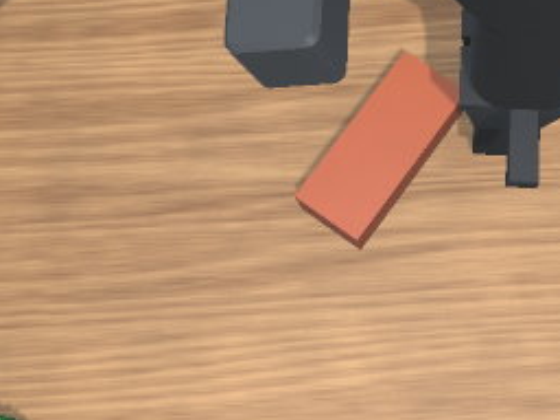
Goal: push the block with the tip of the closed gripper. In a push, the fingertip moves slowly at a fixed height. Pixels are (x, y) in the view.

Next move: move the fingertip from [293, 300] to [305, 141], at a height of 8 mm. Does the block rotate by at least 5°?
Yes.

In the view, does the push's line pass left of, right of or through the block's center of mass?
Left of it

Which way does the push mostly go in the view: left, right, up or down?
up
